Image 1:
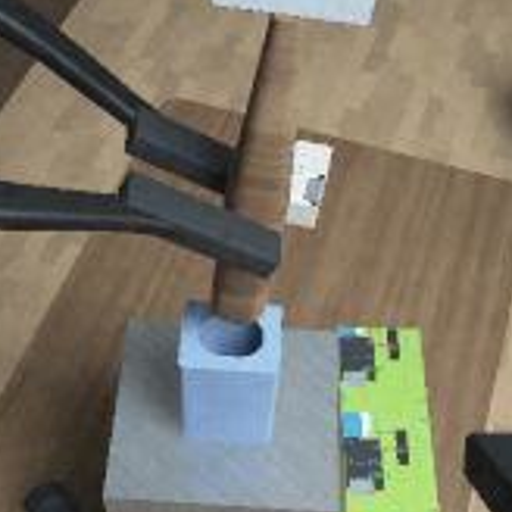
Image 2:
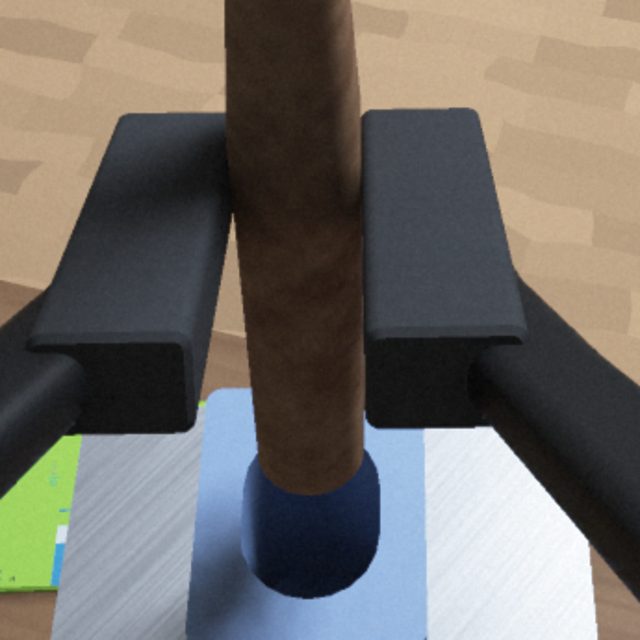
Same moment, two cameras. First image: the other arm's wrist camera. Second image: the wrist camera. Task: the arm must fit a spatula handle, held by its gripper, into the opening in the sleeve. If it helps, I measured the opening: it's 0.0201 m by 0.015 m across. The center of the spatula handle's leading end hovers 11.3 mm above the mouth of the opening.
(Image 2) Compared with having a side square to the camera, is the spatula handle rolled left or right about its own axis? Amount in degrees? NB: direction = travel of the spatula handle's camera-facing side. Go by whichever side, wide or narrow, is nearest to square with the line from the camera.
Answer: Left, 5°
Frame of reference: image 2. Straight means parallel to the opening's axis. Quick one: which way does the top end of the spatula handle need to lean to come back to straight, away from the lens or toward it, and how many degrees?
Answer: Toward the lens, 4°
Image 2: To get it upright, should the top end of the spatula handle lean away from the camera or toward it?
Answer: toward
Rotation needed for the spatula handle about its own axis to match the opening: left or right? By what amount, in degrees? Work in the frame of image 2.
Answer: 0°
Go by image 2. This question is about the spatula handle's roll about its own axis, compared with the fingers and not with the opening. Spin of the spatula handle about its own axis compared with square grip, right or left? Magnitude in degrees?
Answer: Left, 1°
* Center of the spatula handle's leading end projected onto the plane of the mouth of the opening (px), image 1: [234, 337]
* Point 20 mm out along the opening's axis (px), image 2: [303, 414]
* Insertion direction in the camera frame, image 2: [0.00, 0.68, 0.73]
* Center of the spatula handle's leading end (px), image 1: [235, 314]
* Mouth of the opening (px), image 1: [231, 335]
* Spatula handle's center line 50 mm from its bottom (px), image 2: [293, 99]
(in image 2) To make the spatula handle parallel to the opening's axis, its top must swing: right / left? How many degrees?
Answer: 0°
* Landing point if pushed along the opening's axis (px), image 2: [316, 500]
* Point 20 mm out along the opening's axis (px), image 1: [233, 294]
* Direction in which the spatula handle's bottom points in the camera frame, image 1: [-0.10, 0.49, 0.87]
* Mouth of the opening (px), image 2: [310, 509]
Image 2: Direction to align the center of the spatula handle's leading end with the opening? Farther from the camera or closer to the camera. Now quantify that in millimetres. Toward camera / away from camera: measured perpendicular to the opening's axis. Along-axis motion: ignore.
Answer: Closer, 1.0 mm
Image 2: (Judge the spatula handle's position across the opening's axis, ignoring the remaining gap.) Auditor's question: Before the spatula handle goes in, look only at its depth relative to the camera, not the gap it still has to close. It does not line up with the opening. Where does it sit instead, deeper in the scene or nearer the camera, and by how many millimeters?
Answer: Deeper in the scene, 1.0 mm
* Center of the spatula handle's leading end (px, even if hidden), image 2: [312, 448]
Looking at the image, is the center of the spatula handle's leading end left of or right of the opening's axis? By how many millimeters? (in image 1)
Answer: Right, 1.1 mm
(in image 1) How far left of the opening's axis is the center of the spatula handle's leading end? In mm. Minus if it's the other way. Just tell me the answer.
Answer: -1.1
